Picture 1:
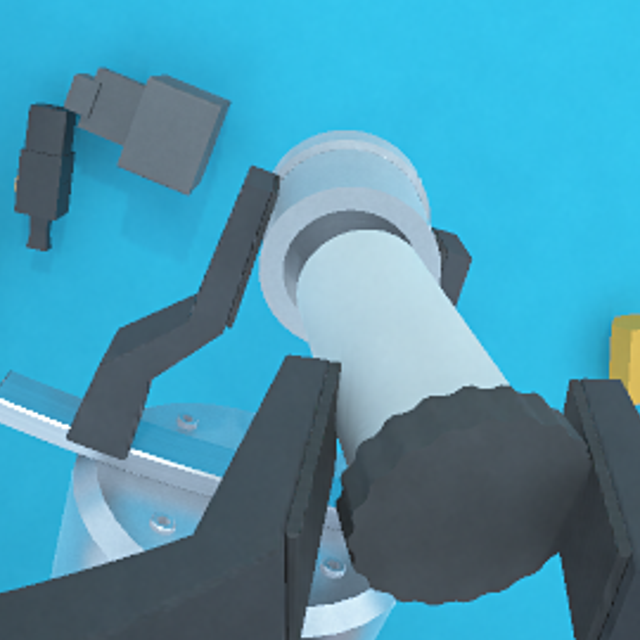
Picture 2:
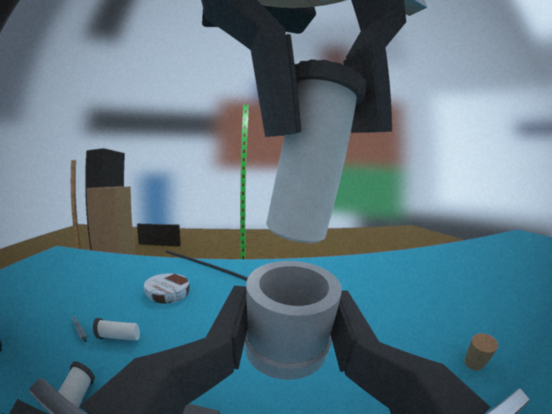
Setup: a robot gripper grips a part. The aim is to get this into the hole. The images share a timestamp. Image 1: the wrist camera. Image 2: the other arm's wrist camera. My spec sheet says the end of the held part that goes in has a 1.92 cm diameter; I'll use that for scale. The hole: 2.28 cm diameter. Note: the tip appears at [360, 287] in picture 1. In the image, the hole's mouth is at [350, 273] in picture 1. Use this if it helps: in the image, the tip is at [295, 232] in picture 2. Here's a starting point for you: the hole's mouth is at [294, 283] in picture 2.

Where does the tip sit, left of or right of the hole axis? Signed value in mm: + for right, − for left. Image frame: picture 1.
1.4

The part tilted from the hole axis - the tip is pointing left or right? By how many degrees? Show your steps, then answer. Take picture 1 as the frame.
Tip at [360, 287]
50 mm back along its center line: [478, 521]
If it were straight, that would be at [390, 528]
The difference has a component of 88.5 px right
At about 11.28 px/mm, that's 88.5 / 11.28 = 7.8 mm
Its tail end leans asin(7.8 / 50) = 9° that way, so its tip points left
Answer: Left, 9°

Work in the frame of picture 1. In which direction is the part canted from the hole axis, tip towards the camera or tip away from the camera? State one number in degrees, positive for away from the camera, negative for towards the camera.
-1

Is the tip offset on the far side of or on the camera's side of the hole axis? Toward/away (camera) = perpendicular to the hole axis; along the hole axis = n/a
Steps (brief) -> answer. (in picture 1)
Picture 1: tip at [360, 287], hole at [350, 273]
Picture 2: tip at [295, 232], hole at [294, 283]
Let g be the gap along the axis, d the offset away from picture 1's camera, and s the offset to the right in picture 1
s ≈ 1.4 mm
In picture 1 it looks 2.2 mm out along the axis: 0.42 g + 0.91 d - 0.01 s = 2.2
In picture 2 it looks 16.1 mm out along the axis: 0.83 g - 0.48 d + 0.29 s = 16.1
Solving: g = 16.0 mm, d = -5.0 mm
Answer: Camera's side
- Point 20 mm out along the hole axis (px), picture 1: [355, 330]
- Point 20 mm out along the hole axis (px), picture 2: [300, 225]
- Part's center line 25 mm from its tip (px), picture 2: [313, 153]
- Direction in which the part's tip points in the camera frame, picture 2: [-0.20, 0.96, 0.21]
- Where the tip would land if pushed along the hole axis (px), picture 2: [291, 275]
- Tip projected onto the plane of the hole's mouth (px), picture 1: [355, 245]

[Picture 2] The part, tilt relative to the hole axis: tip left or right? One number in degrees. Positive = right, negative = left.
-8
